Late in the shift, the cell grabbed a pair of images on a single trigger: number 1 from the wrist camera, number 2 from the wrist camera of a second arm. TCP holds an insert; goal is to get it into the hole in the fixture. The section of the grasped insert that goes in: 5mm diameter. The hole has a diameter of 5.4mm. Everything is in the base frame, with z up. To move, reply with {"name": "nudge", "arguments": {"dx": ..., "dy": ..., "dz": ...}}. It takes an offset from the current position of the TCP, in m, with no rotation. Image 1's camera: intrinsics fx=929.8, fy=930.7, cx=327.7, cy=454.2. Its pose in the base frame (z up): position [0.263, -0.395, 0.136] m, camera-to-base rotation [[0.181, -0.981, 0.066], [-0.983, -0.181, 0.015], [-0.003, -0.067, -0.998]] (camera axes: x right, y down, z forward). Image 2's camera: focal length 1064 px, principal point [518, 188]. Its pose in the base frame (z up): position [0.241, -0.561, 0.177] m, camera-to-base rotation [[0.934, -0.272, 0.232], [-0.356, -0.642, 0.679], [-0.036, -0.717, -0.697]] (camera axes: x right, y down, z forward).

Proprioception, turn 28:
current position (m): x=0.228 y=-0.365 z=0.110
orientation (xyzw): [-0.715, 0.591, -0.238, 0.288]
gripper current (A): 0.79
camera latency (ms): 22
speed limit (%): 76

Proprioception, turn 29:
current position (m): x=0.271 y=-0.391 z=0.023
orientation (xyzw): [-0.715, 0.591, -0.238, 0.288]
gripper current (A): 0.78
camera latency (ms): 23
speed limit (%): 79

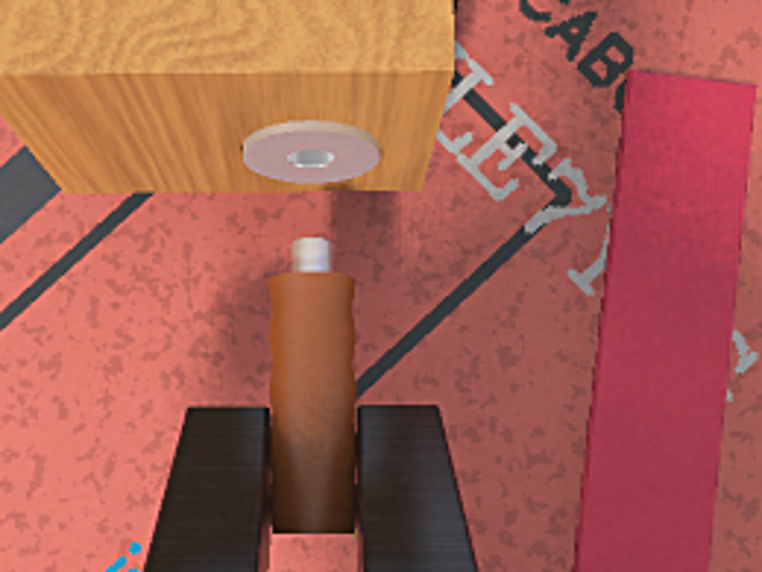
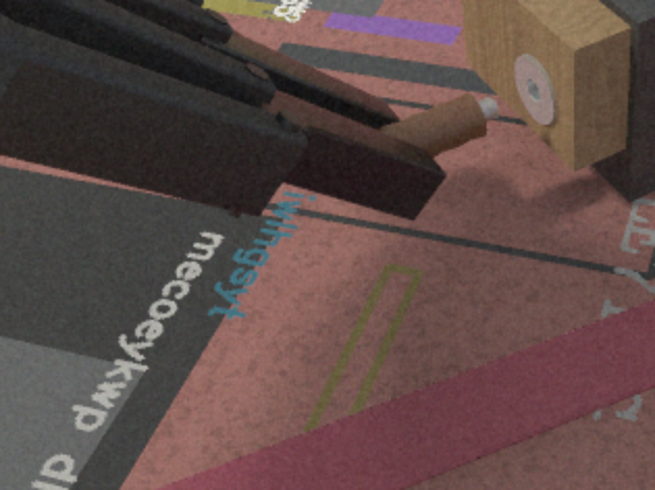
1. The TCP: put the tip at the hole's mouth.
{"name": "nudge", "arguments": {"dx": 0.010, "dy": 0.002, "dz": 0.000}}
